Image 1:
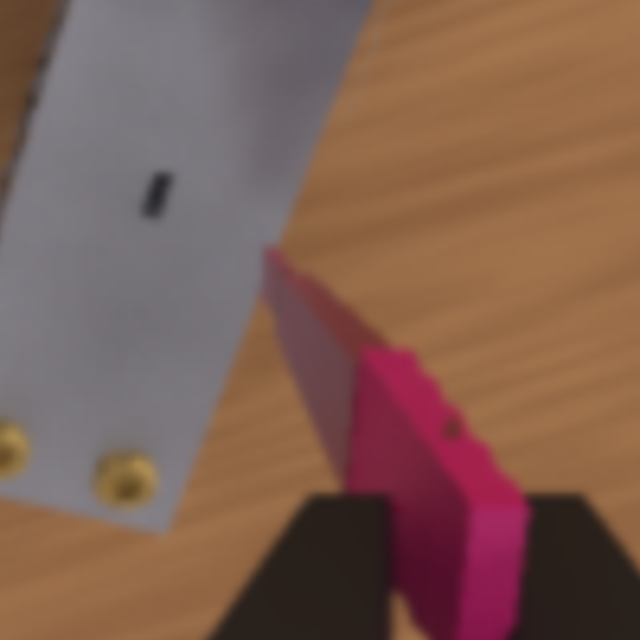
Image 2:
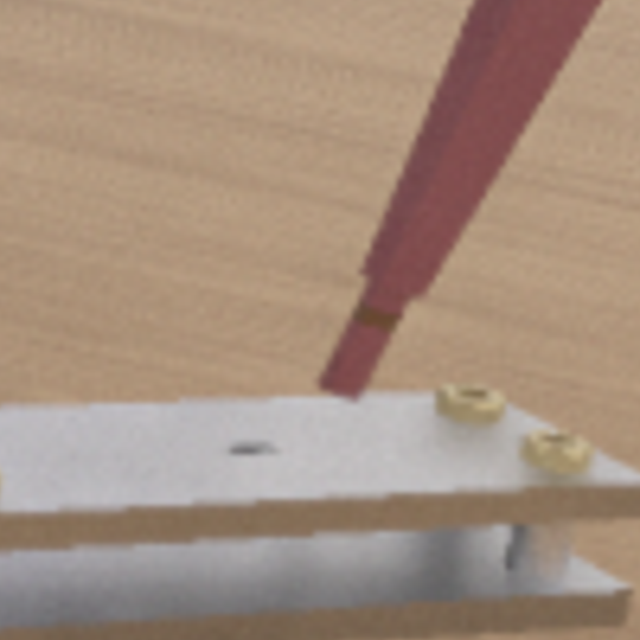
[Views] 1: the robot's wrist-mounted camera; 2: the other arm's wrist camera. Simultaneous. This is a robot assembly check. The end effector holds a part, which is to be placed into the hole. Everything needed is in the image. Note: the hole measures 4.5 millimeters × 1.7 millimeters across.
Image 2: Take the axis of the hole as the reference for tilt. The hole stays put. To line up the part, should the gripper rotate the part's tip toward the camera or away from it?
Rotate the tip 6° away from the camera.

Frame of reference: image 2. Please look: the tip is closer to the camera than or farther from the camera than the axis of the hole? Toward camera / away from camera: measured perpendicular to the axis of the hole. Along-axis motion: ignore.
closer

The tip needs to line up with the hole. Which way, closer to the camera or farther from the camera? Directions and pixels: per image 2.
farther

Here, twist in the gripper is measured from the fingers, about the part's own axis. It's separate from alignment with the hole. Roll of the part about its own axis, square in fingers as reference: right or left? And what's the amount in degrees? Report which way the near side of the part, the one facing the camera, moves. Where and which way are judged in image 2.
Can't tell exactly from this view: probably between 27° left and 6° right. A closer look or another angle would help.

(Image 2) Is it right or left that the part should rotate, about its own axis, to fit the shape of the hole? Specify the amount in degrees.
Unclear from this view: somewhere between 20° left and 14° right. I'd look again from closer, or from another side.

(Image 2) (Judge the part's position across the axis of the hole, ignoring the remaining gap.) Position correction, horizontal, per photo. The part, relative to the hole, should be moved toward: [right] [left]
Left

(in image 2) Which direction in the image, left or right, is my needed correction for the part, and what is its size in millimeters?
Left, 5.7 mm

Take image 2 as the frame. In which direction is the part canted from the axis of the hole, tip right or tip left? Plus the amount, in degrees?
left, 17°
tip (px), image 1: (269, 270)
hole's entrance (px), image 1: (157, 195)
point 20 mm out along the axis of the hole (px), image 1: (154, 330)
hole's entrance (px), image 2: (251, 449)
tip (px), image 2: (336, 394)
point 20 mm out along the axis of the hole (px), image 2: (291, 201)
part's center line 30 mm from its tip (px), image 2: (519, 32)
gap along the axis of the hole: 7.6 mm
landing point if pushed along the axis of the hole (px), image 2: (320, 489)
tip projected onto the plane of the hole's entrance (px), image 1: (266, 221)

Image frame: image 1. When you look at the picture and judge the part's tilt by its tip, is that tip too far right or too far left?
The tip is too far left.

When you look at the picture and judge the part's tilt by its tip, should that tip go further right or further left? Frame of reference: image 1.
The tip should go further right.
